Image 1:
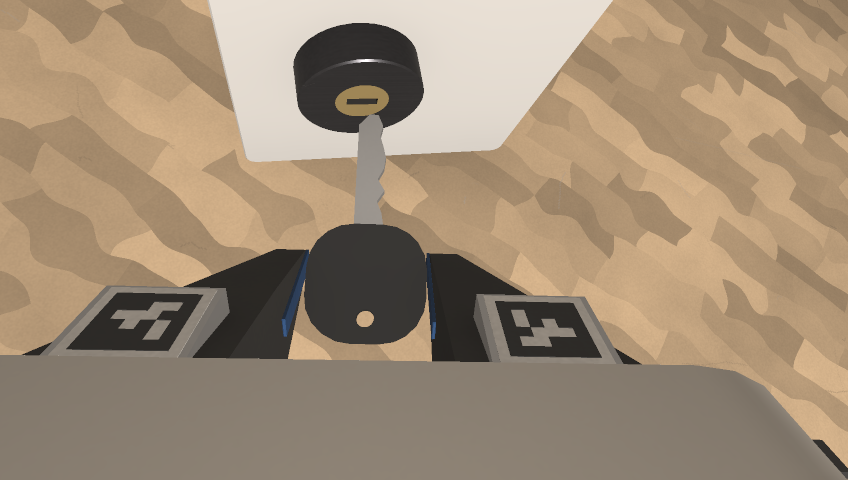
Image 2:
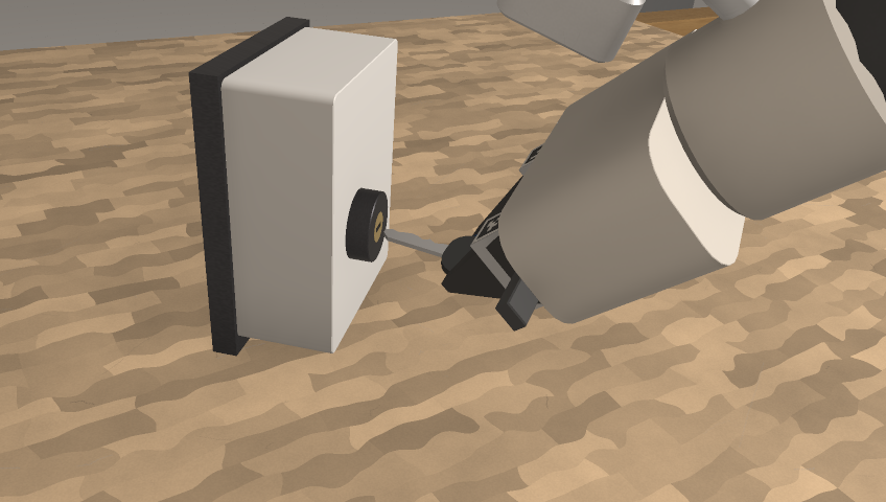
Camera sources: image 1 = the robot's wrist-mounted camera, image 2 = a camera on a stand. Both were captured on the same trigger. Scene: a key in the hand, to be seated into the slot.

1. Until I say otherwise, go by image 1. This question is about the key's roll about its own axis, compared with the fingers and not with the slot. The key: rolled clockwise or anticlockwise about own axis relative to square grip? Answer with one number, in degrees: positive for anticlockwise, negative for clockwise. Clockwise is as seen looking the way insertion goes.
0
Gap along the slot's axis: 2.1 mm
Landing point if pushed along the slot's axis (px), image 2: (380,231)
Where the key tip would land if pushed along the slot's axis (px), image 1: (373,109)
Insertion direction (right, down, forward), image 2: [-0.98, -0.17, 0.14]
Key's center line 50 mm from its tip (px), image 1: (365,315)
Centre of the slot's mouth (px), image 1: (362,101)
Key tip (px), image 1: (374,116)
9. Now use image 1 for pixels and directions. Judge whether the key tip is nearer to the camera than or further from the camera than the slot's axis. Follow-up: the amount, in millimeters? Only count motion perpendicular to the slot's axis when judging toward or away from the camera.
Further, 4.4 mm
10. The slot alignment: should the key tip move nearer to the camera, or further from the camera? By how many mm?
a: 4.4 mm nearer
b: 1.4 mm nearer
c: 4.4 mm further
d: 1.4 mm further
a
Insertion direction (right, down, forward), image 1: [-0.17, -0.95, 0.27]
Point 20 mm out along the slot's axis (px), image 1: (373,175)
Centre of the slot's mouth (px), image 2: (378,227)
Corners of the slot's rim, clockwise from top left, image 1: (347,98), (378,98), (376,104), (346,104)
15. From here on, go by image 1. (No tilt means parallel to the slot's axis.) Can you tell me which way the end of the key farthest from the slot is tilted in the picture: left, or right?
Left
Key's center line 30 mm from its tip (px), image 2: (448,251)
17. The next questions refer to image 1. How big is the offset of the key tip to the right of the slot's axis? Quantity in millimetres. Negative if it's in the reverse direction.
2.4
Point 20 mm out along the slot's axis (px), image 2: (423,234)
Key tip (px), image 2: (384,232)
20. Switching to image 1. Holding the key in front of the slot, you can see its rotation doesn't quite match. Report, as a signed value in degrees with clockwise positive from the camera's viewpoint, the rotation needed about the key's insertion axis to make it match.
+9 degrees
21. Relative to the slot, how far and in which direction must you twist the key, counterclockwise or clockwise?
Twist it 9° clockwise.
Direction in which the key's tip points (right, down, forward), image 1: [0.01, -0.96, 0.28]
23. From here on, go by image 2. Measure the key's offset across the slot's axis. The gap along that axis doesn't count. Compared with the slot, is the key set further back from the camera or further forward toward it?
Further back
